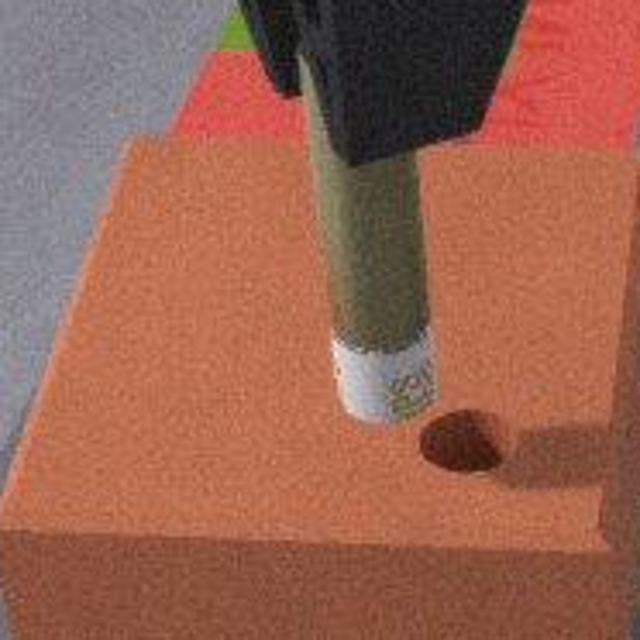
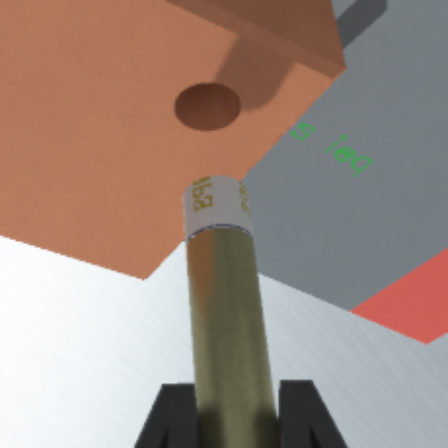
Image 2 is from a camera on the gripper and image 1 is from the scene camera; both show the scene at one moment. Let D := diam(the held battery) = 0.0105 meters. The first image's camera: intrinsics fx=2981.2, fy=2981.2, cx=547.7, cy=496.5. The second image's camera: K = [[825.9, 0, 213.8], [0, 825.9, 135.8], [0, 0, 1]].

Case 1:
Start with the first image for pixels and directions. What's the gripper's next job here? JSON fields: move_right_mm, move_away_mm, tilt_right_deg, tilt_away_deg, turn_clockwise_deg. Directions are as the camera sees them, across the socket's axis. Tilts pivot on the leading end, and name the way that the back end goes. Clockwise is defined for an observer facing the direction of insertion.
{"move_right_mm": 8.3, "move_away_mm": 4.2, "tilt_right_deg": 1, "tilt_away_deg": 3, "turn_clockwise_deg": 0}

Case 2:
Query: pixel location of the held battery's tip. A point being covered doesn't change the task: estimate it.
[388, 393]

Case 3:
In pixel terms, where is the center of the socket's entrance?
[468, 440]

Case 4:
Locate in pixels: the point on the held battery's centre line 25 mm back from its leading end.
[368, 204]

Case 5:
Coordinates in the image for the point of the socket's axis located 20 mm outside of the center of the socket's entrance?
[460, 292]

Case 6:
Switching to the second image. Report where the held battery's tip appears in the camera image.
[214, 194]

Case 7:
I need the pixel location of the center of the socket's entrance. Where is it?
[207, 107]

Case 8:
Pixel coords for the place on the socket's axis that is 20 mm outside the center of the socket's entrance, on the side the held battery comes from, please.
[212, 203]

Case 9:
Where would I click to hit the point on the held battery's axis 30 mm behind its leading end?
[231, 367]

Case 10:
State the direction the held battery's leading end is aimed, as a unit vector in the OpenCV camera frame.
[-0.08, -0.74, 0.67]

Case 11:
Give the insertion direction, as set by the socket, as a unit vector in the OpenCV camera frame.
[-0.04, -0.72, 0.70]

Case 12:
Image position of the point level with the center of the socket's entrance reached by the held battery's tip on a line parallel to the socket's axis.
[212, 146]

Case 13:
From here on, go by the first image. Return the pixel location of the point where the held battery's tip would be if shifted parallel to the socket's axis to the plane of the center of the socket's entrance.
[394, 470]

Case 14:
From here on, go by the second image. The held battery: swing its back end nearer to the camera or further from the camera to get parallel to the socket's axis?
nearer
